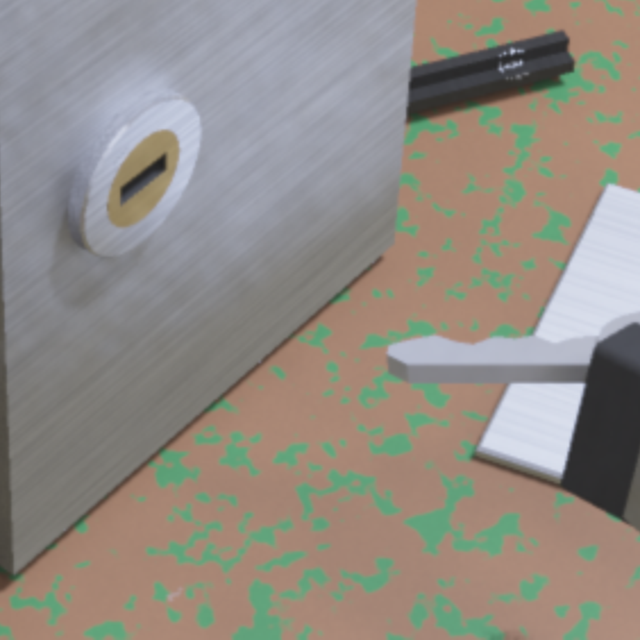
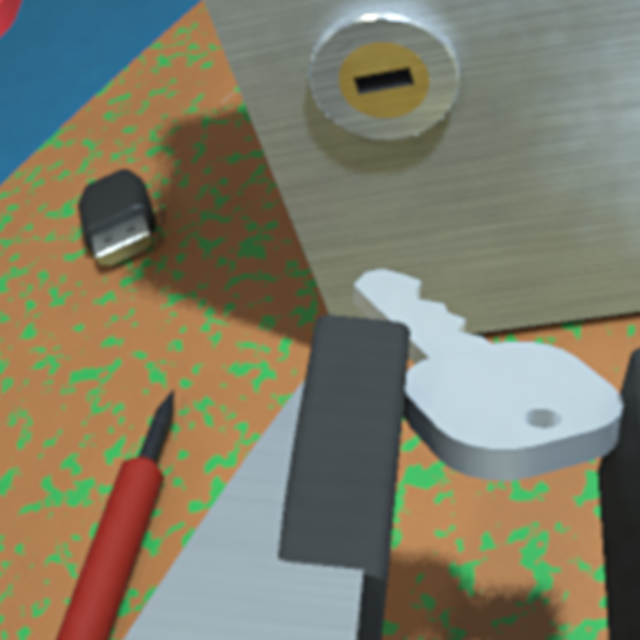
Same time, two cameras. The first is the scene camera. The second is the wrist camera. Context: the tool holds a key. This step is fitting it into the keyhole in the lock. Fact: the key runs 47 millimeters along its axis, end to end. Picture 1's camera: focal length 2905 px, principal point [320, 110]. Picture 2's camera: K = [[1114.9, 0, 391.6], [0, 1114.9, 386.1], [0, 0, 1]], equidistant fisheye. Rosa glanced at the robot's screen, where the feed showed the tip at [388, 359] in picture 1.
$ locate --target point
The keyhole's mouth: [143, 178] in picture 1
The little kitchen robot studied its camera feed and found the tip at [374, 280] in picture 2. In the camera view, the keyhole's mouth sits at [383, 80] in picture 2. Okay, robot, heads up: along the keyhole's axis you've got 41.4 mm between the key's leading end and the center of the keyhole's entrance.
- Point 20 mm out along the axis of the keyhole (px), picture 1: [261, 249]
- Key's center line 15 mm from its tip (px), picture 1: [506, 359]
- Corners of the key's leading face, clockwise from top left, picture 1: [389, 345], [391, 364], [388, 373], [386, 353]
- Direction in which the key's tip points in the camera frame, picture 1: [-0.98, 0.02, 0.18]
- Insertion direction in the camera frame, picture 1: [-0.78, -0.45, 0.44]
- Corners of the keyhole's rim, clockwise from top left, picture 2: [352, 77], [409, 66], [414, 84], [358, 94]
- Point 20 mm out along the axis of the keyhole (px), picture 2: [376, 154]
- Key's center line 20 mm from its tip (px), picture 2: [441, 341]
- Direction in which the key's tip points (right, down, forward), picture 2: [-0.41, -0.44, 0.80]
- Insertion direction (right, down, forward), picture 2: [0.05, -0.74, 0.67]
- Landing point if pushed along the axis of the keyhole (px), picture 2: [390, 107]
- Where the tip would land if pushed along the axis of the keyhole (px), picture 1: [142, 208]
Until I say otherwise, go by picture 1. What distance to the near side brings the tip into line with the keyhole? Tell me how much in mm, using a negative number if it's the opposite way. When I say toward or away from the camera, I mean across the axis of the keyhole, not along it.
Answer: +4
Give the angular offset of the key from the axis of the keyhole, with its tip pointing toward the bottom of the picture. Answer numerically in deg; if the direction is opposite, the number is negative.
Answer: +31
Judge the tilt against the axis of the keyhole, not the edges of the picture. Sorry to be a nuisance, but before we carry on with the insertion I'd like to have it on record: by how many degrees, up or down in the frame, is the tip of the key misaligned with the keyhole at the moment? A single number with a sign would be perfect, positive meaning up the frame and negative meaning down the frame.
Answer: -31°
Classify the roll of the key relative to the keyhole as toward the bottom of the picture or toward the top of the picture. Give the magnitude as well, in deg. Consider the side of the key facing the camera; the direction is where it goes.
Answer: 18° up
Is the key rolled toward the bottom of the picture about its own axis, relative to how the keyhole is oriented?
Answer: No
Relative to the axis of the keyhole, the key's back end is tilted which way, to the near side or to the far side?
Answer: Far side
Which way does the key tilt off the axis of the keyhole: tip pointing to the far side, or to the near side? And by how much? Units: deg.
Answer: 12° to the near side
